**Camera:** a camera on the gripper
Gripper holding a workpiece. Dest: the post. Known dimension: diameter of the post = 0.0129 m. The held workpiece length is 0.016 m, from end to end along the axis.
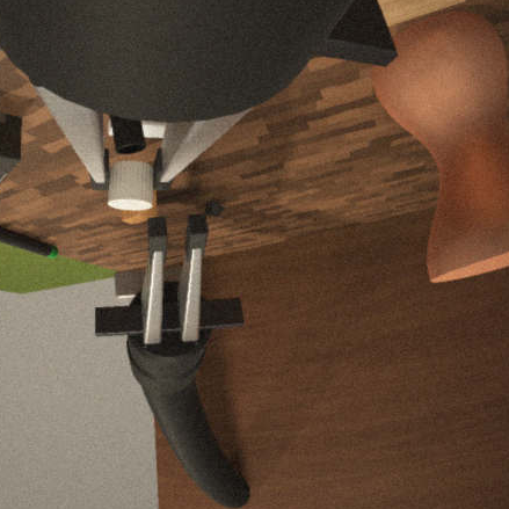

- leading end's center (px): (131,168)
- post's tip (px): (131,149)
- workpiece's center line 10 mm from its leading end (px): (130,190)
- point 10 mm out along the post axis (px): (135,172)
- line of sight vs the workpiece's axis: 71°
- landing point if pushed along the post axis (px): (129,155)

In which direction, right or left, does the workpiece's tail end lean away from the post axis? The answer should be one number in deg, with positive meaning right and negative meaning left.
-12

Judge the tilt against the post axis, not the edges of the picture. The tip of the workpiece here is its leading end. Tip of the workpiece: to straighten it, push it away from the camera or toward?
Toward

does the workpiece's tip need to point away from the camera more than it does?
no

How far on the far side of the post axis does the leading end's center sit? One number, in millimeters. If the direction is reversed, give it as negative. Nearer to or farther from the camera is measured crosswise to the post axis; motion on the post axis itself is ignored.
9

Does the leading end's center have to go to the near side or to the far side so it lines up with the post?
near side
